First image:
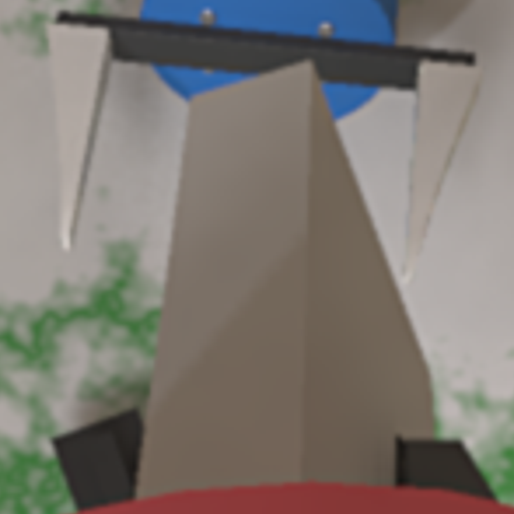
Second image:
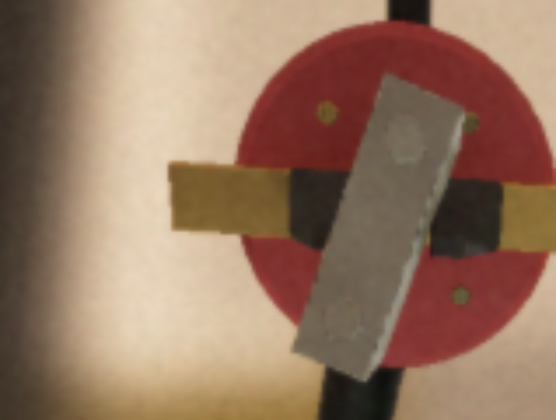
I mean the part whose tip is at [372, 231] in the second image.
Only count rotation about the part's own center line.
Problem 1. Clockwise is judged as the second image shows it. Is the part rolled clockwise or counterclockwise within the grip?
clockwise
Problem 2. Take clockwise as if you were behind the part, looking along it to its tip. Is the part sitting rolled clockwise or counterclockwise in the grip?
counterclockwise
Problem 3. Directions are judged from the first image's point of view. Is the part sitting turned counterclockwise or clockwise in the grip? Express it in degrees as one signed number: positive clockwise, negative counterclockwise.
-19.0
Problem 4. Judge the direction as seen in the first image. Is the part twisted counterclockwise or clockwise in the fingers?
counterclockwise
